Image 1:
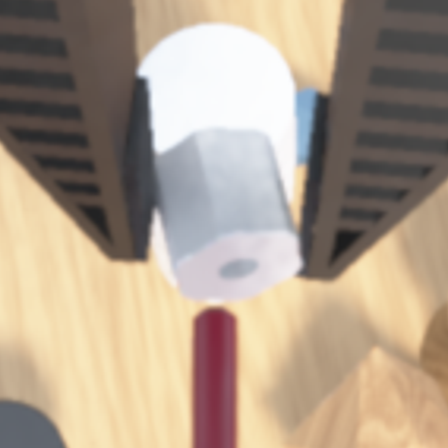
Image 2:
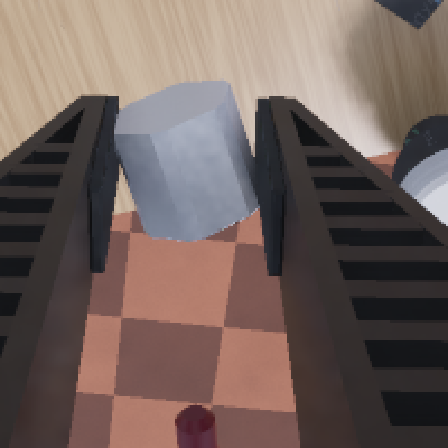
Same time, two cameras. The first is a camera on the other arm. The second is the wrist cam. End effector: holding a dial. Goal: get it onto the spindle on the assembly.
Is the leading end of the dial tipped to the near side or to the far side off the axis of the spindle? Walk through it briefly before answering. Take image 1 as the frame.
Leading end at (238, 269)
10 mm back along its center line: (222, 206)
If it were straight, that would be at (238, 203)
The difference has a component of 1.7 px to the far side
At about 3.62 px/mm, that's 1.7 / 3.62 = 0.5 mm
Its tail end leans asin(0.5 / 10) = 3° that way, so its leading end points to the near side
Answer: Near side
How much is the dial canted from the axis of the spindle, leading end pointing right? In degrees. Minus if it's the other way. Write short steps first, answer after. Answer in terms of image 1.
Leading end at (238, 269)
10 mm back along its center line: (222, 206)
If it were straight, that would be at (238, 203)
The difference has a component of 15.7 px left
At about 7.32 px/mm, that's 15.7 / 7.32 = 2.1 mm
Its tail end leans asin(2.1 / 10) = 12° that way, so its leading end points right
Answer: 12
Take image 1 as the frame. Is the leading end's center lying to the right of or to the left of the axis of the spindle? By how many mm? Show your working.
Leading end at (238, 269), spindle at (215, 311)
Gap along the axis ≈ 16.7 mm
Pushed straight on, it lands at (238, 385)
Its miss has a component of 23.8 px right
Scale that way ≈ 8.22 px/mm
Offset = 23.8 / 8.22 = 2.9 mm
Answer: Right, 2.9 mm
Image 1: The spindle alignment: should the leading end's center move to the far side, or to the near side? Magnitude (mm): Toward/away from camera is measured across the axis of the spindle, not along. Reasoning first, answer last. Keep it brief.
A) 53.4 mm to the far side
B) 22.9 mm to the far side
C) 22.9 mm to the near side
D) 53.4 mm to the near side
Image 1: leading end at (238, 269), spindle at (215, 311)
Image 2: leading end at (204, 209), spindle at (194, 412)
Let g be the gap along the axis, d the offset away from image 1's camera, and s the offset to the right in image 1
s ≈ 2.9 mm
In image 1 it looks 5.6 mm out along the axis: 0.91 g - 0.42 d = 5.6
In image 2 it looks 27.4 mm out along the axis: 0.77 g + 0.64 d - 0.05 s = 27.4
Solving: g = 16.7 mm, d = 22.9 mm
Answer: C
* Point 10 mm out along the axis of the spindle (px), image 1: (215, 232)
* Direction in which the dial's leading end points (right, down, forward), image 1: [0.21, 0.90, -0.37]
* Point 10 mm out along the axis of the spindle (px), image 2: (186, 347)
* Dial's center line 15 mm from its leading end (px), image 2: (173, 117)
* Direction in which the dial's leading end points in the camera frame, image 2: [0.31, 0.92, 0.25]
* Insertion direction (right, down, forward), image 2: [0.10, 0.94, 0.31]
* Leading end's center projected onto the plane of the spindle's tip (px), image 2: (214, 306)
